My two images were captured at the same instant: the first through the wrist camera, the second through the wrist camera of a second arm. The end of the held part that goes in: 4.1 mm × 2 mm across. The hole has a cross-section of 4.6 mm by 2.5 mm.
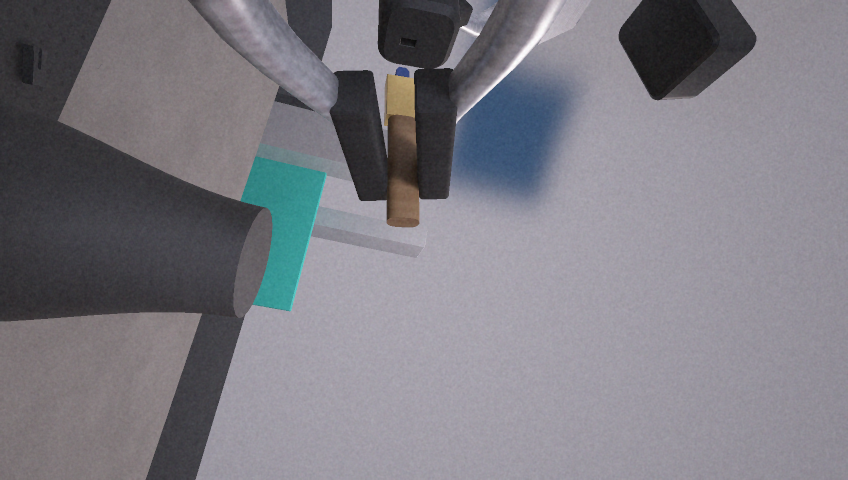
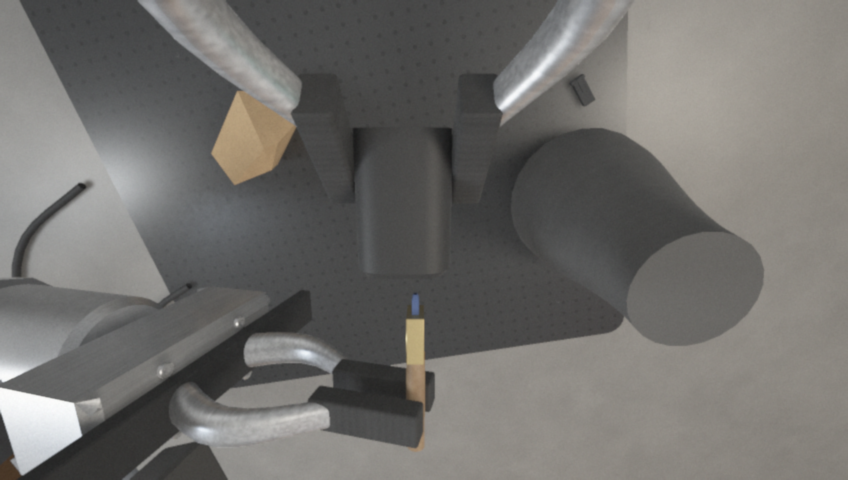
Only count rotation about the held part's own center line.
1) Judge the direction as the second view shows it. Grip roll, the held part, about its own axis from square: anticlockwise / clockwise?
anticlockwise
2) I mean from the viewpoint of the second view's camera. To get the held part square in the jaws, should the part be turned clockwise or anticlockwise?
clockwise
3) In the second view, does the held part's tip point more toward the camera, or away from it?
toward
